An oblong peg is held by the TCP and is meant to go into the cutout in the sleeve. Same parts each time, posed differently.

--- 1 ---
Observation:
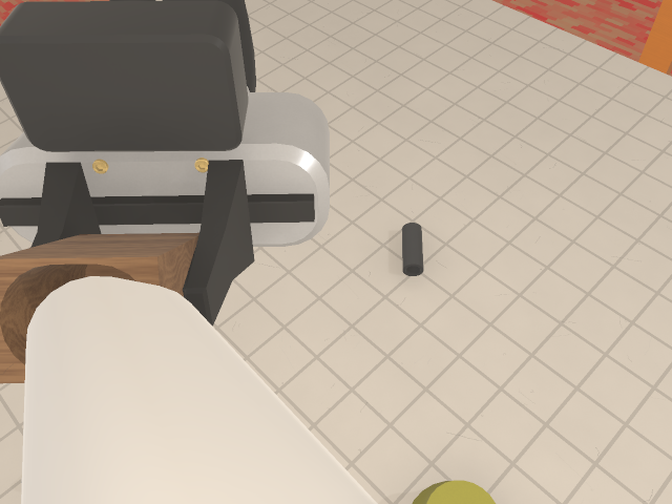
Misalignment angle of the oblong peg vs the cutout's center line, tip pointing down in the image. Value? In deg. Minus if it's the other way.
-3

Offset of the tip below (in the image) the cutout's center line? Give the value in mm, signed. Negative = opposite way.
+1.0

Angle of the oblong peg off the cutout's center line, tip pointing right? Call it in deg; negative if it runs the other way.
-26
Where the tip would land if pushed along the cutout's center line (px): (140, 325)
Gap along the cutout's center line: 13.2 mm

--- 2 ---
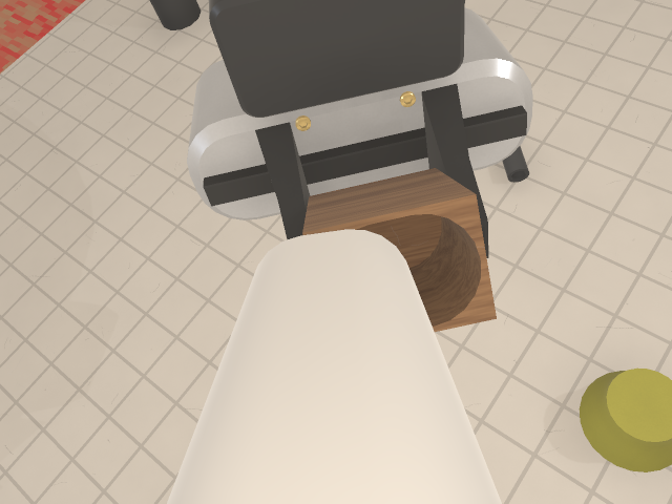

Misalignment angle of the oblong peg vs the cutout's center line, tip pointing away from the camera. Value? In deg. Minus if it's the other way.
-2

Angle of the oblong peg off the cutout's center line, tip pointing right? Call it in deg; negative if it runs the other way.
+1
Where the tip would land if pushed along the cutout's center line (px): (331, 286)
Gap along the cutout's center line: 1.8 mm

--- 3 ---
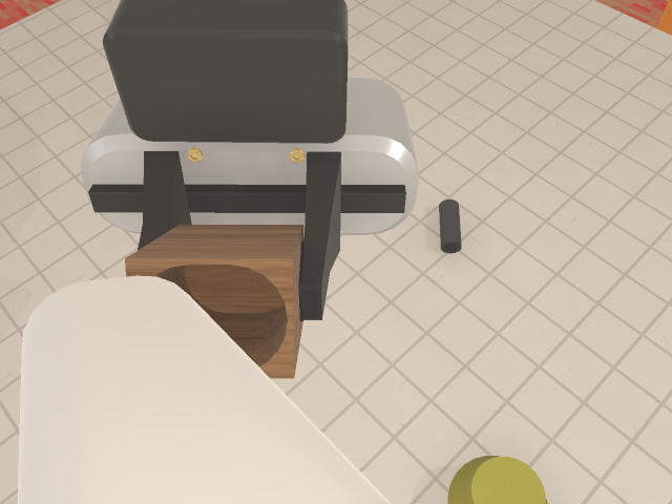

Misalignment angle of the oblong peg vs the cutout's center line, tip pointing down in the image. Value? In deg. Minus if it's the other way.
0

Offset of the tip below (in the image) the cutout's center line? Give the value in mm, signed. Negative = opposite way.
-1.0

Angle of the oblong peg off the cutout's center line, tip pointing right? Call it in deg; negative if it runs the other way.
-27
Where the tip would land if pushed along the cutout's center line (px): (140, 316)
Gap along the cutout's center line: 16.0 mm

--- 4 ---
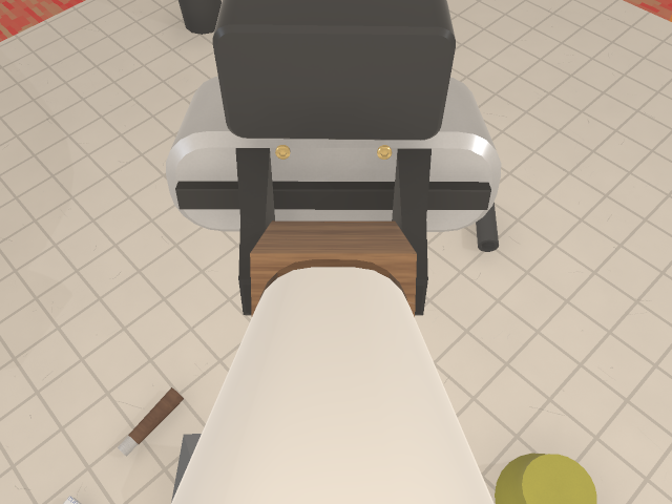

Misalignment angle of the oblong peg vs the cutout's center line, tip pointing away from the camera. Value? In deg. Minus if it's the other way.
0

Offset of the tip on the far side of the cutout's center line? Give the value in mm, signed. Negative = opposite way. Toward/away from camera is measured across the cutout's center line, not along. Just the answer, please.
0.0

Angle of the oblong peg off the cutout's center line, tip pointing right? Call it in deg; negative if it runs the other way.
0
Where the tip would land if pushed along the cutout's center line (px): (333, 314)
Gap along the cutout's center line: 7.2 mm

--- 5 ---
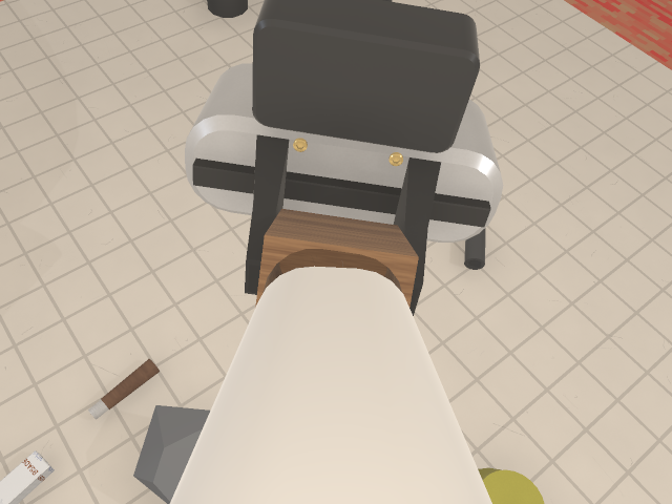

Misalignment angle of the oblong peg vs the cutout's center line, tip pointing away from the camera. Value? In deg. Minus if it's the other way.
0

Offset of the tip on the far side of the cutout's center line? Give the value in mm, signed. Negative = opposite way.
0.0

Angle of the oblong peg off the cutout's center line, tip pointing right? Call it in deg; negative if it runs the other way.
0
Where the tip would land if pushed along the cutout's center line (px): (333, 302)
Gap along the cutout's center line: 17.1 mm

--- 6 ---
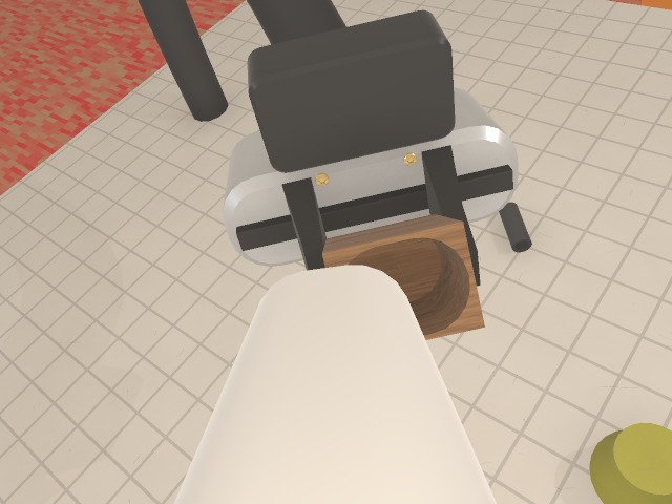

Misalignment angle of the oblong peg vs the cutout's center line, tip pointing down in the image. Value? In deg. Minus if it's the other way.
-6

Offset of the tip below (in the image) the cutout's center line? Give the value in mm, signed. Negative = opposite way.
+3.1

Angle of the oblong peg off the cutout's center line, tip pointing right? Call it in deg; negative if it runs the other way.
-1
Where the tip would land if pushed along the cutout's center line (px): (334, 301)

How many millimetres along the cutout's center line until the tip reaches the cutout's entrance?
Hard to tell from nearly end-on: roughly 25 to 42 mm. A side view would help.

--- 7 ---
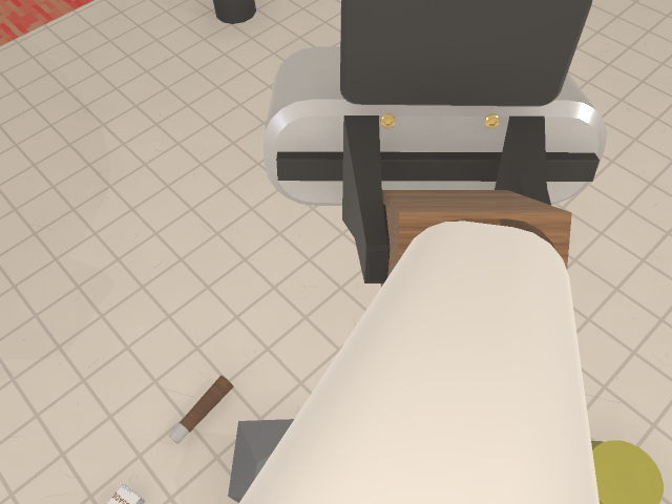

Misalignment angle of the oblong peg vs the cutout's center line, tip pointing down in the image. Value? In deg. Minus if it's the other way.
-7

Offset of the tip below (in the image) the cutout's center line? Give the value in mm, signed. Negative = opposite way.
-0.9

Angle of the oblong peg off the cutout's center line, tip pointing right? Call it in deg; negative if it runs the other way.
+18
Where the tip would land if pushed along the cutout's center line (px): (471, 272)
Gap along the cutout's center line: 9.6 mm

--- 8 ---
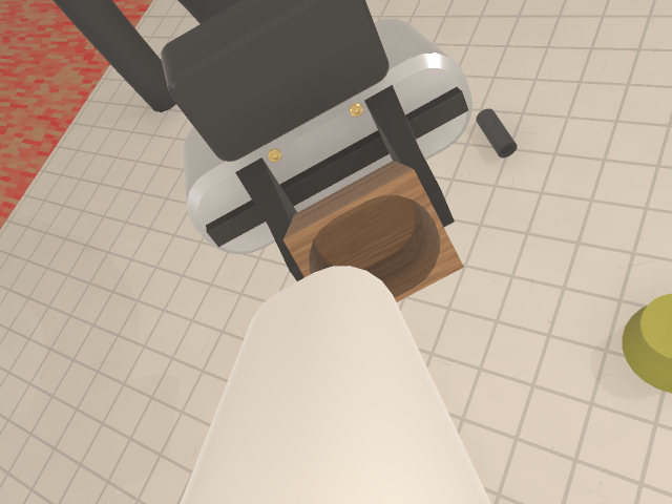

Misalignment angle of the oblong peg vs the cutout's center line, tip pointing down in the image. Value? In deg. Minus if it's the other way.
+1

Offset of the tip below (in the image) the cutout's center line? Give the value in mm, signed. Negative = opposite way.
+13.0

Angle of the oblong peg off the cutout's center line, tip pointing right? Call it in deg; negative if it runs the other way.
-1
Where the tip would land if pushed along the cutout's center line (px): (324, 300)

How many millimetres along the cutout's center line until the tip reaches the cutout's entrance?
Hard to tell from nearly end-on: roughly 23 to 40 mm. A side view would help.
